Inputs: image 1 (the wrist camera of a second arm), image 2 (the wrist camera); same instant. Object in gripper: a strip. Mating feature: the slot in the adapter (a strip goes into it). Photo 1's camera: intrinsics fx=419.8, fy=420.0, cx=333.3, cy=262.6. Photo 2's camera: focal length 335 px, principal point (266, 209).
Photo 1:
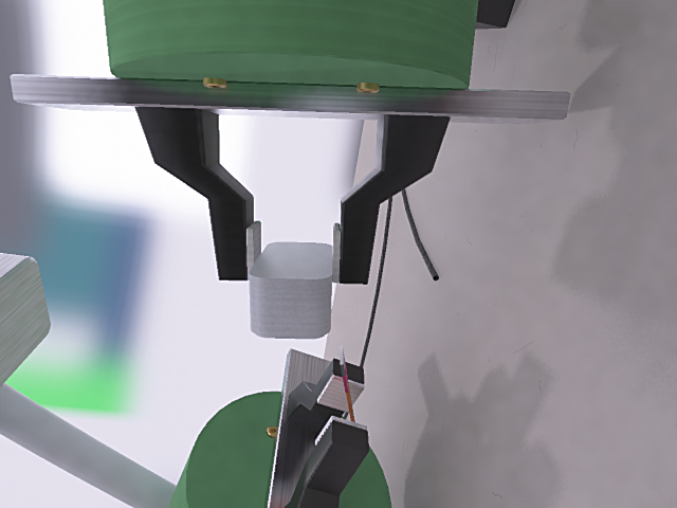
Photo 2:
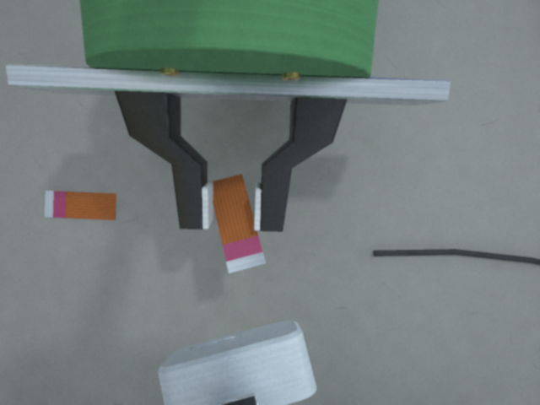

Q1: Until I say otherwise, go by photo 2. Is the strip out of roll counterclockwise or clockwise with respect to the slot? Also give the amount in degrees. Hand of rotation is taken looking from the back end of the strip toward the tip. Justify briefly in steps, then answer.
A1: Across its tip, its midline runs from (228, 273) to (266, 263)
Matched to the slot, that would run from (228, 273) to (266, 263)
So it's rolled about 0°
=> 0°
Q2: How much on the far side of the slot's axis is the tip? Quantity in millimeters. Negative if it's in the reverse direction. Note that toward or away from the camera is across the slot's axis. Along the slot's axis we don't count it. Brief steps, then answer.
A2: Photo 2: tip at (247, 268), slot at (212, 342)
Photo 1: tip at (341, 354), slot at (311, 319)
Let g be the gap along the axis, d the offset away from photo 2's camera, and s the offset to the right in photo 2
s ≈ 15.9 mm
In photo 2 it looks 19.3 mm out along the axis: 0.98 g + 0.2 d - 0.01 s = 19.3
In photo 1 it looks 9.9 mm across the axis (right is positive): 0.99 d + 0.16 s = 9.9
Solving: g = 18.3 mm, d = 7.4 mm
=> 7.4
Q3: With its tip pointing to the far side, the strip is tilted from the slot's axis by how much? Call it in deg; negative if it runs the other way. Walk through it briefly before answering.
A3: Tip at (247, 268)
30 mm back along its center line: (227, 188)
If it were straight, that would be at (226, 183)
The difference has a component of 3.7 px to the far side
At about 0.64 px/mm, that's 3.7 / 0.64 = 5.8 mm
Its back end leans asin(5.8 / 30) = 11° that way, so its tip points to the near side
=> -11
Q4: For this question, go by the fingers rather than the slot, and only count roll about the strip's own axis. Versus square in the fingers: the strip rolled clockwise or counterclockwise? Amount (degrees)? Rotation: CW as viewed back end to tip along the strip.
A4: 3° clockwise
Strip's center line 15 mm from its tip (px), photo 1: (348, 395)
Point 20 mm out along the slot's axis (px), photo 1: (310, 383)
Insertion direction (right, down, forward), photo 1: [0.03, -0.96, -0.26]
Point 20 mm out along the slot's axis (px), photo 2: (198, 276)
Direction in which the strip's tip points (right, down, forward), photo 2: [0.26, 0.92, -0.31]
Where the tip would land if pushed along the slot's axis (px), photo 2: (260, 323)
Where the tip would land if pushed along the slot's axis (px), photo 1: (343, 301)
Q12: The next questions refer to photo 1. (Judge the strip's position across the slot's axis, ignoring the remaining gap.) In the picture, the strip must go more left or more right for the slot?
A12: More left
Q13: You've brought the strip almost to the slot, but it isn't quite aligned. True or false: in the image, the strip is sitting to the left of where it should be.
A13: False
